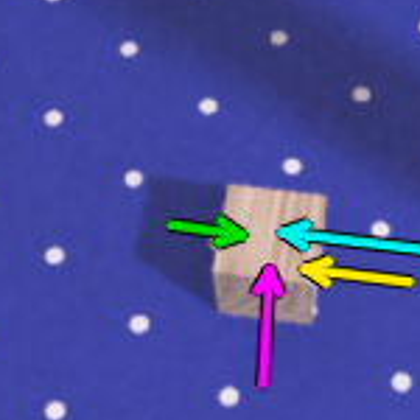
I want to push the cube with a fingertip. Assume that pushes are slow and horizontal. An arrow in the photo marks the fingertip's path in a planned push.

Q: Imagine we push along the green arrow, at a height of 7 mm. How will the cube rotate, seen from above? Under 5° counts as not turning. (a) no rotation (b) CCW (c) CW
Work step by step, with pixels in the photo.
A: The push goes from (170, 224) to (241, 235).
In the photo, it goes mostly right.
The center of mass is at (271, 255). Projected to the push's height, it's at (271, 268).
The push's line passes above the center of mass.
Pushing right, above the center of mass, turns it clockwise.
Answer: c
